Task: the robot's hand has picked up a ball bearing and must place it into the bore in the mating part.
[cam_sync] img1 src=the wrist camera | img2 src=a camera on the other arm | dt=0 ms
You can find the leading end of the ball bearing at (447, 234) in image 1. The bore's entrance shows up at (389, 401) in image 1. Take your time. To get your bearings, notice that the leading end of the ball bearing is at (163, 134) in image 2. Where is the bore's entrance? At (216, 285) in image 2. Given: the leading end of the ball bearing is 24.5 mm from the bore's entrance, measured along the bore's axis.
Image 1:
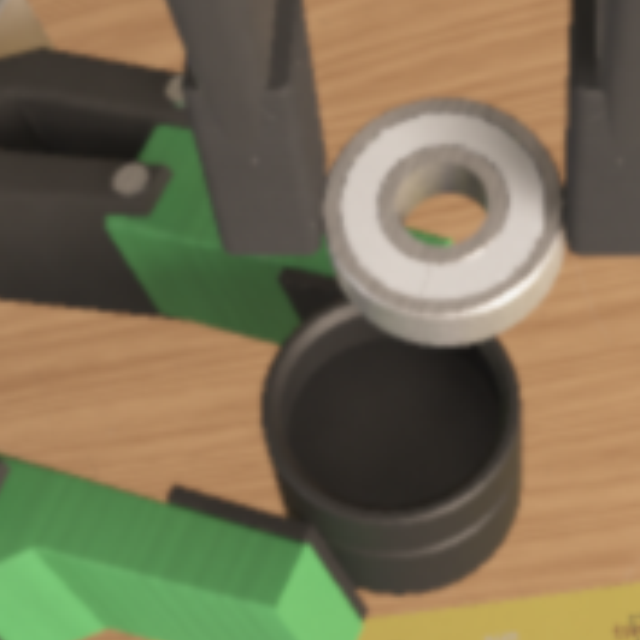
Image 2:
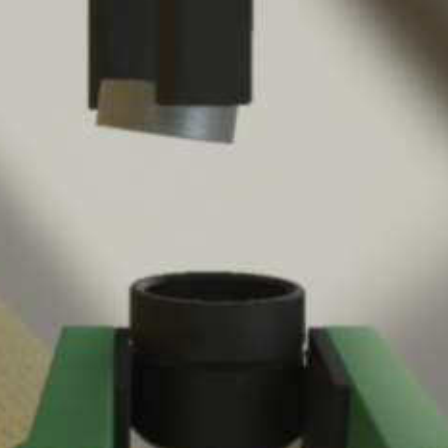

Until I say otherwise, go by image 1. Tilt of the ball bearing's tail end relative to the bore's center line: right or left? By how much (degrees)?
left, 3°
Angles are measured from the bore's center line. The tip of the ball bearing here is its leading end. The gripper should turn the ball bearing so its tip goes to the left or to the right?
So the tip goes to the left.
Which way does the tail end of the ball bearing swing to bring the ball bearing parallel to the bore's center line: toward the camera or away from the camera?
away
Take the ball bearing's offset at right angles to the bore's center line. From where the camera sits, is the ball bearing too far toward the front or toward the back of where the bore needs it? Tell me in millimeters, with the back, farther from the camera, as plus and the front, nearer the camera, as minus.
+5.6 mm
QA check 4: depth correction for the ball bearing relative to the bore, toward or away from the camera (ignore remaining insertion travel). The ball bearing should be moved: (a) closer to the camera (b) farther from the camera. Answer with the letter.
a
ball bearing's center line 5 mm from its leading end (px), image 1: (444, 214)
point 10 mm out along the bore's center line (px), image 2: (216, 224)
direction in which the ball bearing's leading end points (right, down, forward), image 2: [-0.14, 0.99, 0.02]
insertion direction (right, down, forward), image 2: [0.00, 1.00, 0.04]
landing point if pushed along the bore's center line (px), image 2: (163, 280)
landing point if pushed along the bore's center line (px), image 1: (454, 349)
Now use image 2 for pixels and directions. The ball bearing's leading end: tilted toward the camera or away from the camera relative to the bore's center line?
toward
